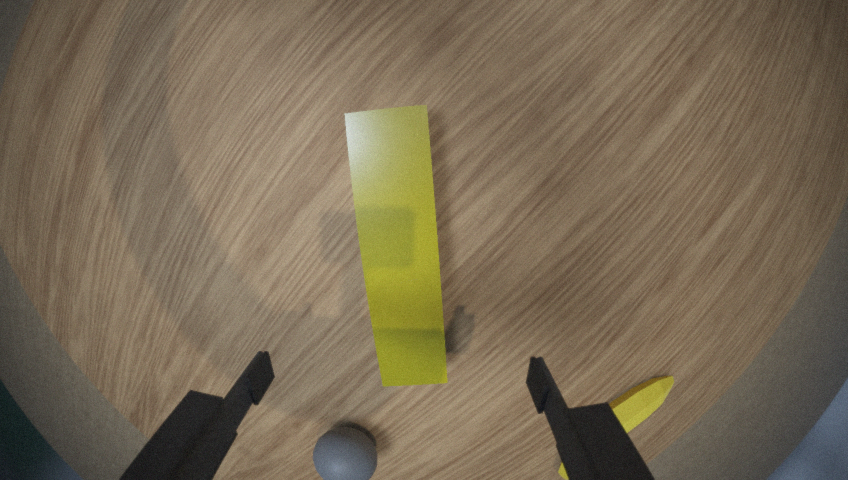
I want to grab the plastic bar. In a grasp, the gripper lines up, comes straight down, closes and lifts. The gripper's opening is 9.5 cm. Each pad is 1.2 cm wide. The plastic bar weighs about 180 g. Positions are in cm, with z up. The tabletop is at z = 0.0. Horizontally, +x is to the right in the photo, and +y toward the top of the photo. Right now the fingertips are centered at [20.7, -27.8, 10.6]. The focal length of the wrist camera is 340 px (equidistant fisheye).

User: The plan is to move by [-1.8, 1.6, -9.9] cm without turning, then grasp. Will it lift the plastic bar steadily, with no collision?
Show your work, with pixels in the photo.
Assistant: Open fingertips: [305, 248] and [457, 249]
Their height above the table: 0.7 cm
Way in: clear.
The fingers overlap it by 2.1 cm from their tips.
Width at the pads: 4.2 cm
Once gripped, the pads press on it head-on.
Weight: about 180 g
Center of mass: [402, 257], 0.3 cm horizontally from the middle of where it's gripped
The pads can hold that.
Answer: Yes.

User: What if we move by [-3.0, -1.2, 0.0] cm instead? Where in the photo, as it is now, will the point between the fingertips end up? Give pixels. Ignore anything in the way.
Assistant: [319, 393]

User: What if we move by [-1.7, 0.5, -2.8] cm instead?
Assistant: [360, 323]

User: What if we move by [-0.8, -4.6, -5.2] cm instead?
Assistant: [391, 380]

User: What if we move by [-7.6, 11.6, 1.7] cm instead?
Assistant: [144, 43]

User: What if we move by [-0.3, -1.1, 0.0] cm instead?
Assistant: [390, 395]

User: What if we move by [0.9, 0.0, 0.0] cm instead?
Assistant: [420, 373]

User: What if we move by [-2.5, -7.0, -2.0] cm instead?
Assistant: [357, 450]

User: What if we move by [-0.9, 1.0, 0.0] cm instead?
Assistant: [369, 349]
